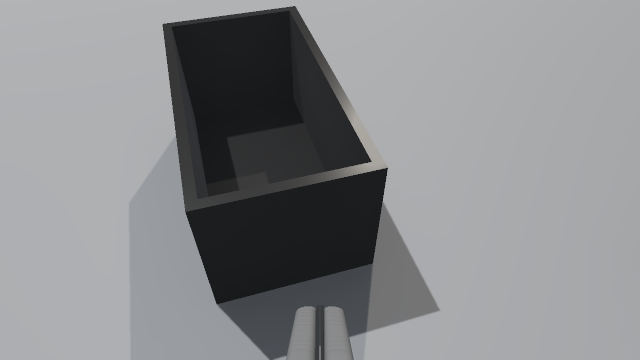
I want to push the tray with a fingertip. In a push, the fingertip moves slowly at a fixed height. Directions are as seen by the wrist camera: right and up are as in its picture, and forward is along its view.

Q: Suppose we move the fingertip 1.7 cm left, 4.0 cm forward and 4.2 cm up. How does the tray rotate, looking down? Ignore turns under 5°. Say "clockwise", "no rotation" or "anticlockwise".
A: no rotation

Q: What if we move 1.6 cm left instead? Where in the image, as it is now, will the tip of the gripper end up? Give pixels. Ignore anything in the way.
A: (265, 314)

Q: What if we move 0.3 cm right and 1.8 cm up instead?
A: (330, 253)
